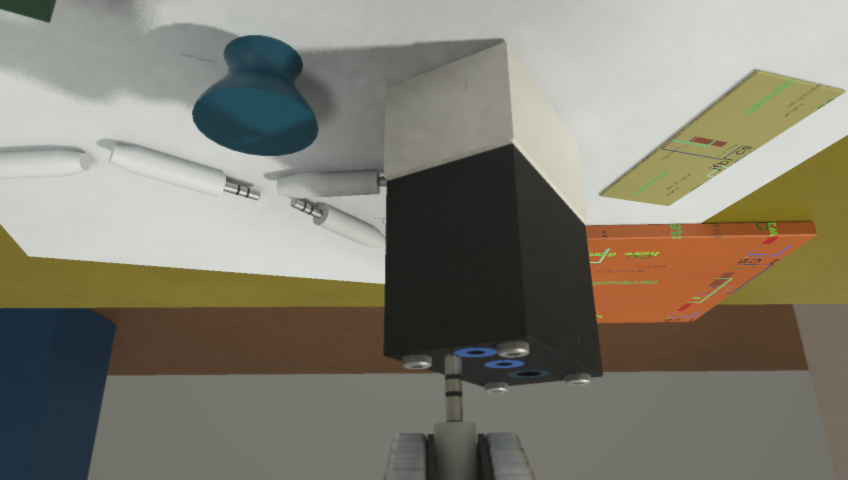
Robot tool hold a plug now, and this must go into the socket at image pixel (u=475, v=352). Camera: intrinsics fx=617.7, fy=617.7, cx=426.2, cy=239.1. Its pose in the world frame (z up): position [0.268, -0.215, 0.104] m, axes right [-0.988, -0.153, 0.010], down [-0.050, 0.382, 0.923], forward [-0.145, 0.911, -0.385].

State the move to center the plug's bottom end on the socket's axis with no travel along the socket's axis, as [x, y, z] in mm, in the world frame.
[-6.4, 5.8, 0.0]

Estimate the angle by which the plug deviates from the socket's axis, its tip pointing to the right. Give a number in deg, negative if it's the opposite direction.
0

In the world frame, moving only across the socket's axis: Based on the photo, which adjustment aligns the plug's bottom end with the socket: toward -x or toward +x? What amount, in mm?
-x, 6.4 mm

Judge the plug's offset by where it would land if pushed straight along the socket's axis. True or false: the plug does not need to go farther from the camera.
False

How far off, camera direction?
7.0 mm too close to the camera.

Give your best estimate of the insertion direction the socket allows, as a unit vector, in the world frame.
[0.00, 0.00, -1.00]

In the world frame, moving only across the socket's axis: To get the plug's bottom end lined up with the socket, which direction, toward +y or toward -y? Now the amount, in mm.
+y, 5.8 mm

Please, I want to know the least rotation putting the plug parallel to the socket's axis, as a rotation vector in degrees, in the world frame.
[0, 0, 0]

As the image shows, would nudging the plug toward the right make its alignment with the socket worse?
No

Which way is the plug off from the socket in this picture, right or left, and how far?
Left, 5.0 mm

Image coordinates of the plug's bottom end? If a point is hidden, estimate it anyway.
(452, 355)

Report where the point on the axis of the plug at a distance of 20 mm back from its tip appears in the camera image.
(455, 455)

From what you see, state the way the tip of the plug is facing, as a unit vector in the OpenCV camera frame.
[-0.01, -0.92, 0.39]

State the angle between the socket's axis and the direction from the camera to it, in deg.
78 degrees

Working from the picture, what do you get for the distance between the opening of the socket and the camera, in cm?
14.0 cm

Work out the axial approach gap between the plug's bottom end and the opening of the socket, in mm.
2.0 mm

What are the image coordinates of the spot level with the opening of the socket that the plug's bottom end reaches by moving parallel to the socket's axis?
(452, 345)

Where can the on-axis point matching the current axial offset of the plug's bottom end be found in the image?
(475, 361)
